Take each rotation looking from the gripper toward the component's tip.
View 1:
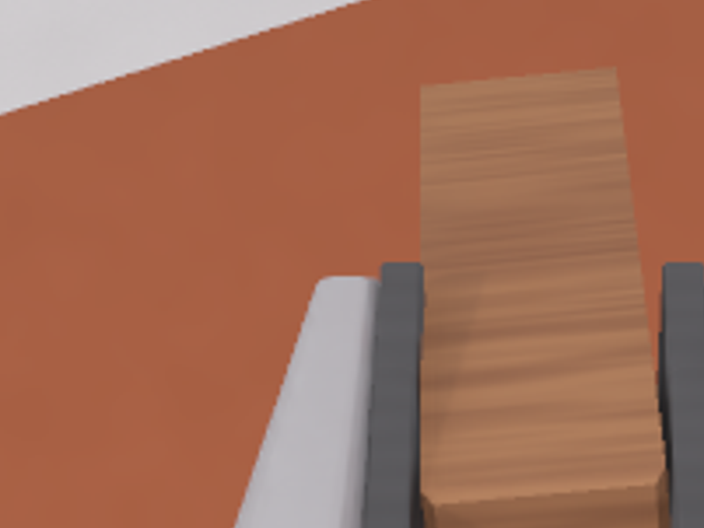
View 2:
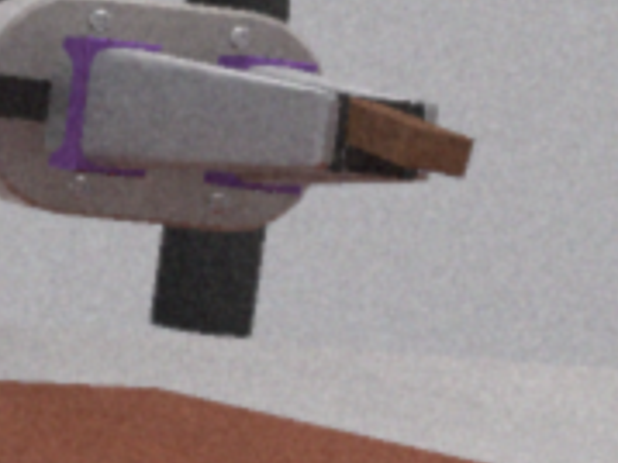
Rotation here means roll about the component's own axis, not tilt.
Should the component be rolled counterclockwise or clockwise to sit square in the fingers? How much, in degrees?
clockwise, 5°
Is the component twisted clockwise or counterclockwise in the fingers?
counterclockwise
